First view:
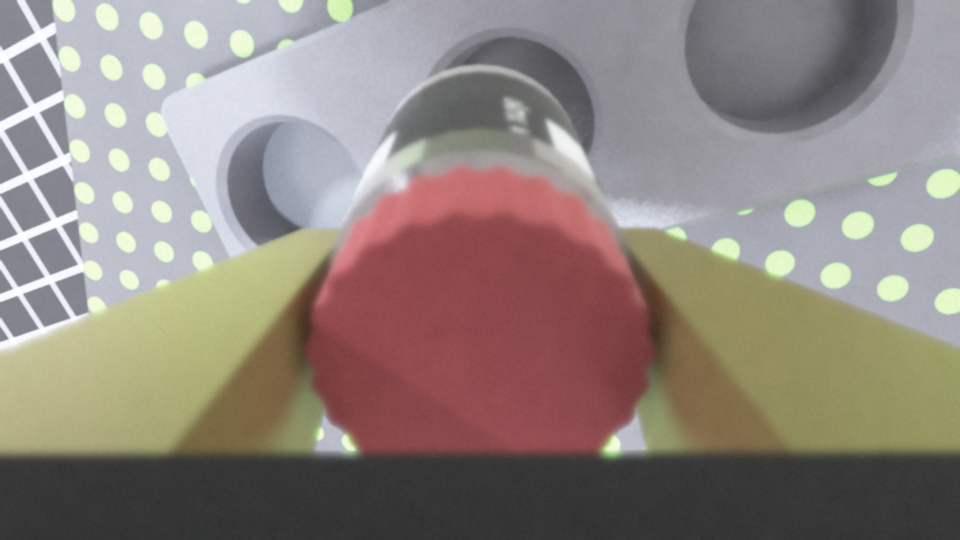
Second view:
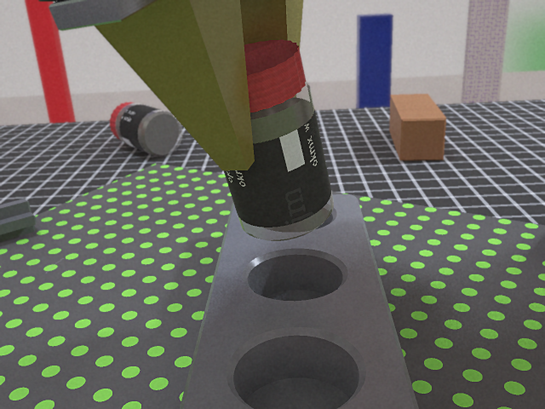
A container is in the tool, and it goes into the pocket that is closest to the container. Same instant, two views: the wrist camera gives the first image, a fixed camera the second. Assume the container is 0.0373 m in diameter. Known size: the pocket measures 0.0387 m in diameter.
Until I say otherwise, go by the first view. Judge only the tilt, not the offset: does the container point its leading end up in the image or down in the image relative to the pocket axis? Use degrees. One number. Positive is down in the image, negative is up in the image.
-6.2

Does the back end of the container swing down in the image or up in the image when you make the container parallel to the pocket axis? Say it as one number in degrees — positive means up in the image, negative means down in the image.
6.2

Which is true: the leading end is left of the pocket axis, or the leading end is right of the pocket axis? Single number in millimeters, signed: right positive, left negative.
-1

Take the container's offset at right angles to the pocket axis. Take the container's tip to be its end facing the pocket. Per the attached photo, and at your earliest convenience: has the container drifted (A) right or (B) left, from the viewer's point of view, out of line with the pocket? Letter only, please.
B

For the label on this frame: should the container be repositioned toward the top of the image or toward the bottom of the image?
Top

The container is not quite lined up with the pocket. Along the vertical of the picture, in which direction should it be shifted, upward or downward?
Upward

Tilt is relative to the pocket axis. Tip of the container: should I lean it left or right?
Right.

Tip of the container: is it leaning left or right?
Left.
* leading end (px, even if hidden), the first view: (479, 163)
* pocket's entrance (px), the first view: (507, 128)
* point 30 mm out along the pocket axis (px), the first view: (478, 157)
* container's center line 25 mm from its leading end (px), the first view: (480, 216)
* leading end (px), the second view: (287, 215)
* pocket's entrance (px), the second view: (294, 272)
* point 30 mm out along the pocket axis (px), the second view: (292, 203)
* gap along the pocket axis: 25 mm
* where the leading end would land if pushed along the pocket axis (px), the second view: (290, 270)
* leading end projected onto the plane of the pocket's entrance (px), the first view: (503, 139)

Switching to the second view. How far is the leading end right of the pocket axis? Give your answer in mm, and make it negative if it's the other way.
-2
